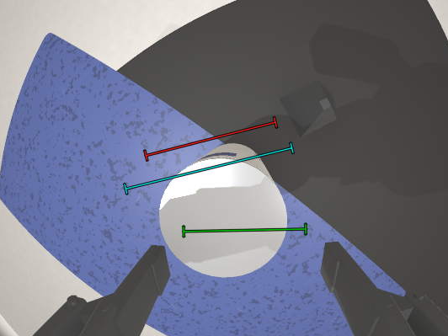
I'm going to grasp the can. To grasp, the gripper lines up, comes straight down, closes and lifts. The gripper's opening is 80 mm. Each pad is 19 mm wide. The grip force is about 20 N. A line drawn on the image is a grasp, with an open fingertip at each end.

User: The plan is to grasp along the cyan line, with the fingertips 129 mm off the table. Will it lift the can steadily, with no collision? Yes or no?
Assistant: No
